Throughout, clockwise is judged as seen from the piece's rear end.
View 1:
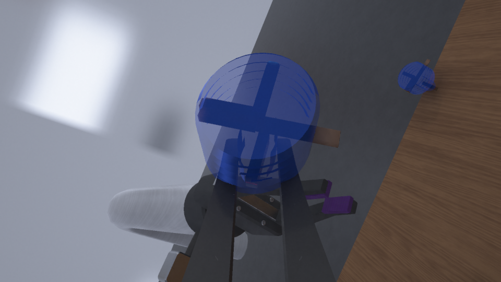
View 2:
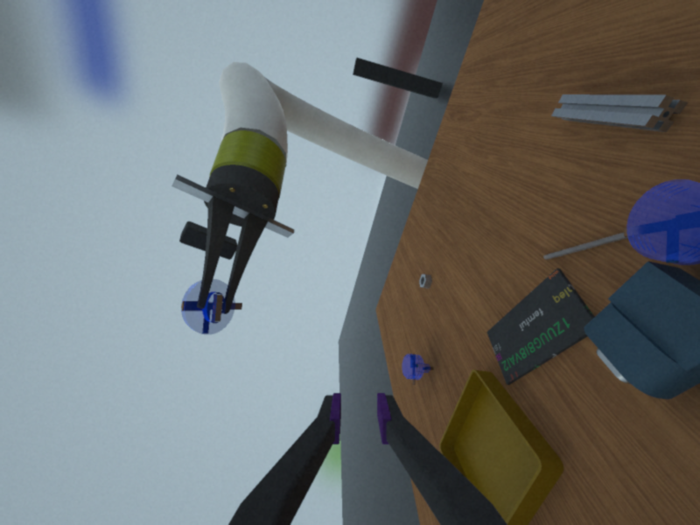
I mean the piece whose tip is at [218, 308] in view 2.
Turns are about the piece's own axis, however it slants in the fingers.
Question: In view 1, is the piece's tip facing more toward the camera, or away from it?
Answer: away

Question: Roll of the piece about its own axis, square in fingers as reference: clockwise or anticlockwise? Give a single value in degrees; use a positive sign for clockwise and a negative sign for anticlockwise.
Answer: 14
